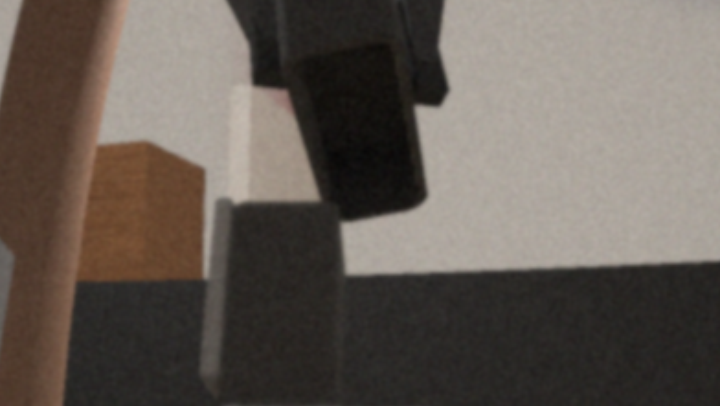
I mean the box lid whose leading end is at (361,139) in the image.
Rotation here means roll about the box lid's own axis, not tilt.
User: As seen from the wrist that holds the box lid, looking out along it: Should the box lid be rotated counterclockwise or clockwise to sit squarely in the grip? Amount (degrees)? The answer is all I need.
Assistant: 25 degrees counterclockwise
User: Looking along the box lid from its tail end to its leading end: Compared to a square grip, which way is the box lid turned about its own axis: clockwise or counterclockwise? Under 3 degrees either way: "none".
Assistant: clockwise
